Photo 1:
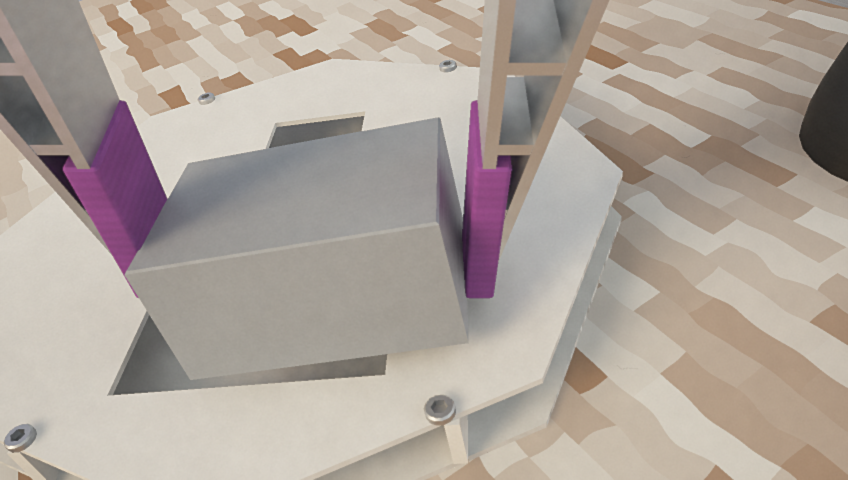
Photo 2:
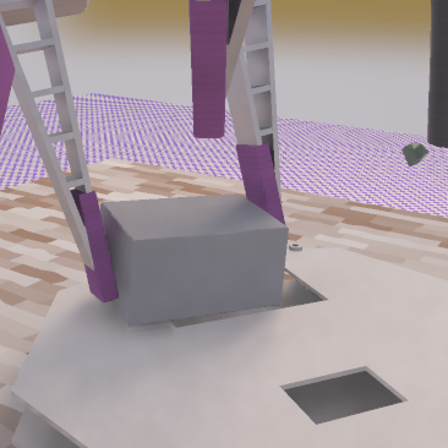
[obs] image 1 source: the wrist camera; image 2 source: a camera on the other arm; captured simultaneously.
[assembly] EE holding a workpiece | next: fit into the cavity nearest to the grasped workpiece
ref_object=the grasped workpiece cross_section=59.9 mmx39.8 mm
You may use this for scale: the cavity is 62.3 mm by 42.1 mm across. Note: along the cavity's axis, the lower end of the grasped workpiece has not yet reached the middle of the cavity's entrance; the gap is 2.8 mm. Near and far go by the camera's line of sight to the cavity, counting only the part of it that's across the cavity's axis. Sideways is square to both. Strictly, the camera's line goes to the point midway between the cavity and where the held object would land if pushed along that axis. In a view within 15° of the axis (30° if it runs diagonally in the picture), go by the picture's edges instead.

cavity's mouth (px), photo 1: (263, 312)
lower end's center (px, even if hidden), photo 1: (337, 298)
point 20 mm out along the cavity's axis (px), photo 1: (234, 250)
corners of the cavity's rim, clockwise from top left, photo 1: (168, 264), (398, 241), (385, 374), (106, 395)
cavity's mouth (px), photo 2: (231, 290)
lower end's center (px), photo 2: (186, 291)
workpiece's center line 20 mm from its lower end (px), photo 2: (190, 241)
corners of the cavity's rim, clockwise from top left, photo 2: (139, 282), (276, 261), (329, 299), (176, 327)
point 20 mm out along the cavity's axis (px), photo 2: (232, 241)
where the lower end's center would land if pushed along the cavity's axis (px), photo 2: (186, 298)
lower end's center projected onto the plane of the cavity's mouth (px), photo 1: (340, 306)
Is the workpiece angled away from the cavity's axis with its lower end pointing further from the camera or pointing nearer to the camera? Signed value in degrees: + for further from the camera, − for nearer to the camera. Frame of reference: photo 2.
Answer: 2
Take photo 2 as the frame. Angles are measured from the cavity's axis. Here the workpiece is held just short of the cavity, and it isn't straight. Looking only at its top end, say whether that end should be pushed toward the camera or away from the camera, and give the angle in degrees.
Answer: Away from the camera, 2°
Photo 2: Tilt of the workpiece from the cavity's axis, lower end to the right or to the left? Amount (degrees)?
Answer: left, 4°
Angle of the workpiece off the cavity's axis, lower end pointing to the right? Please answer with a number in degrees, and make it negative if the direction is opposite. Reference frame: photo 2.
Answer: -4
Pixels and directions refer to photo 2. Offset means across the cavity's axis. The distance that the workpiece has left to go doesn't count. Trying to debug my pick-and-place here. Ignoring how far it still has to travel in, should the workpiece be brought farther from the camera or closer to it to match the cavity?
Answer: Farther
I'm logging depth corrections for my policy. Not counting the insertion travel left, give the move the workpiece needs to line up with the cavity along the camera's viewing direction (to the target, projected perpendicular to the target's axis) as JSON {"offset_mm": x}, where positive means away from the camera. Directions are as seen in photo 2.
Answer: {"offset_mm": 7}
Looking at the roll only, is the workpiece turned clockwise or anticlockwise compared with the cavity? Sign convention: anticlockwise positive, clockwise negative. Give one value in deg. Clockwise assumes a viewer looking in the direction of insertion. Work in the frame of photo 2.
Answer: 1
